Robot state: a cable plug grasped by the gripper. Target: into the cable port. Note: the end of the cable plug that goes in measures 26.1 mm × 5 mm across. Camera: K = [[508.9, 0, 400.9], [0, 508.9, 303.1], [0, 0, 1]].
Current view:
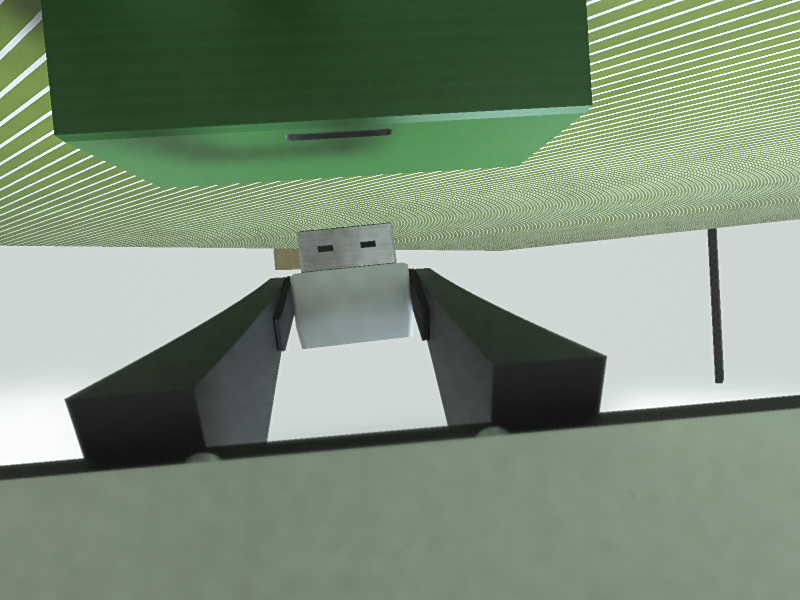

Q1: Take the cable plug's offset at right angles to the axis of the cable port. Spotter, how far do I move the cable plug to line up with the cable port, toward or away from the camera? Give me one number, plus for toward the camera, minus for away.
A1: +9.9 mm
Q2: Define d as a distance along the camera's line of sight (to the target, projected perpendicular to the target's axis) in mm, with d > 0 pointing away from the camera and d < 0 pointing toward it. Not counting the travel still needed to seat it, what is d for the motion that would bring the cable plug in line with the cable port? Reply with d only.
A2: -9.9
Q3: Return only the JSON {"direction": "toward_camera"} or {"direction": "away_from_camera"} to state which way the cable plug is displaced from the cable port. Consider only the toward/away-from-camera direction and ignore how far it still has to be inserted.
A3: {"direction": "away_from_camera"}
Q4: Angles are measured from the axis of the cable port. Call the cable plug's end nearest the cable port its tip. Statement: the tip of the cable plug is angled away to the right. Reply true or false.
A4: false
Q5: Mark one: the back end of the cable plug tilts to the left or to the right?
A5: right
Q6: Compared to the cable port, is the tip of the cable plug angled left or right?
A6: Left.
